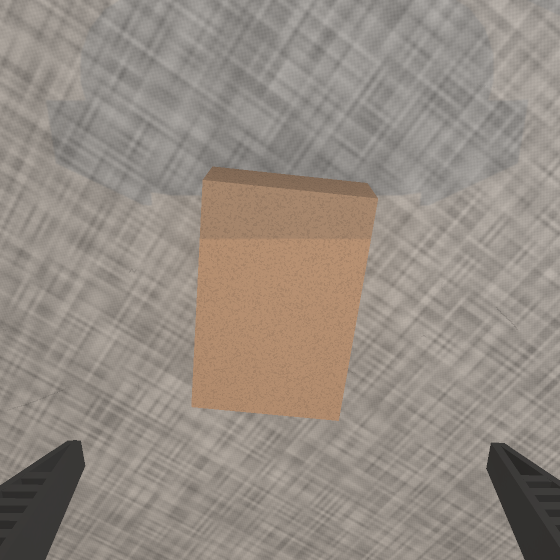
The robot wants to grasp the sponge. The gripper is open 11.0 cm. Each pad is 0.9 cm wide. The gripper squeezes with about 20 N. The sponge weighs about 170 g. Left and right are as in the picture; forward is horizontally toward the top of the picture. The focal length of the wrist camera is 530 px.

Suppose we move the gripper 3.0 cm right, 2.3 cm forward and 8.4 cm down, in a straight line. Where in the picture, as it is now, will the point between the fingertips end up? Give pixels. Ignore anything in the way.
(360, 266)

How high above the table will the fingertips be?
3.5 cm

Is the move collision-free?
Yes

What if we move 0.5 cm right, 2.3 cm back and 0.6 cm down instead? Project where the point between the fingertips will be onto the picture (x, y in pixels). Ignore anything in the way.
(301, 502)
